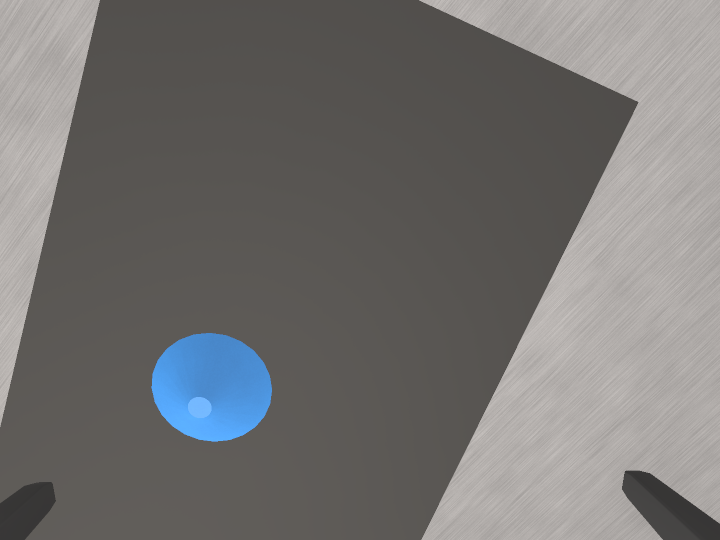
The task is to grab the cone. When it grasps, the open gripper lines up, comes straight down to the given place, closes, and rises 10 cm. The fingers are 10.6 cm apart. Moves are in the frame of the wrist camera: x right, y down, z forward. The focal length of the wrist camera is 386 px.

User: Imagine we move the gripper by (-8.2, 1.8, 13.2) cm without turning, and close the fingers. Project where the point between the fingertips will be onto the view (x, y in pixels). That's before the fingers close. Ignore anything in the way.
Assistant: (200, 380)

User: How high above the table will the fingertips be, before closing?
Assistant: 1.4 cm

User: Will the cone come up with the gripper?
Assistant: No
